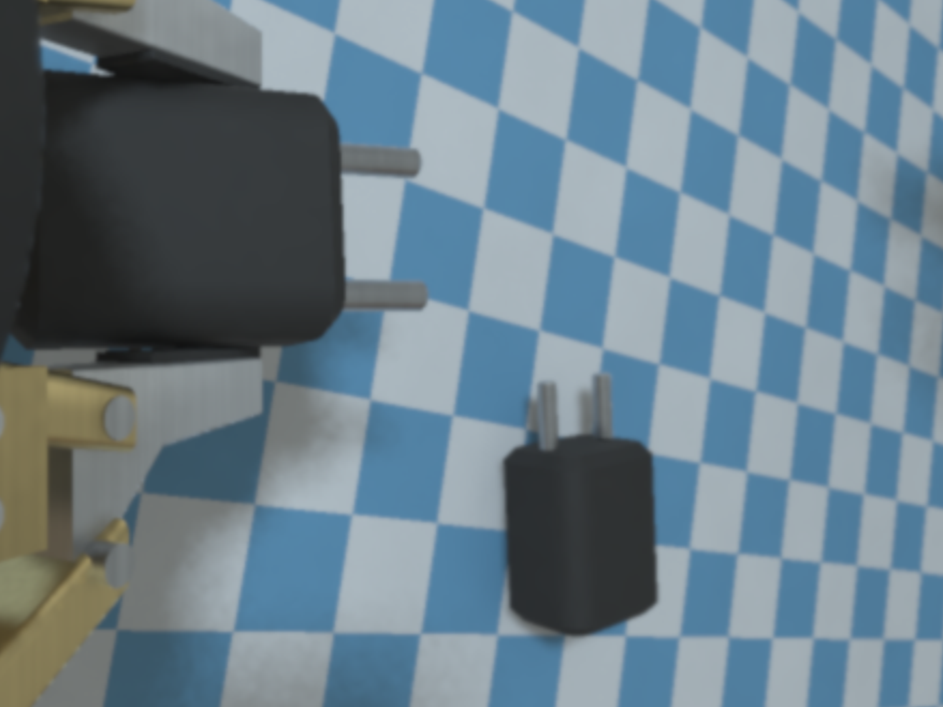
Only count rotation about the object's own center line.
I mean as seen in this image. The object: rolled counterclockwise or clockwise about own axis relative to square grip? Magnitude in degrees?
6° counterclockwise

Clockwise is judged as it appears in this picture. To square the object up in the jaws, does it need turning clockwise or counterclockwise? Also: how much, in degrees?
6° clockwise
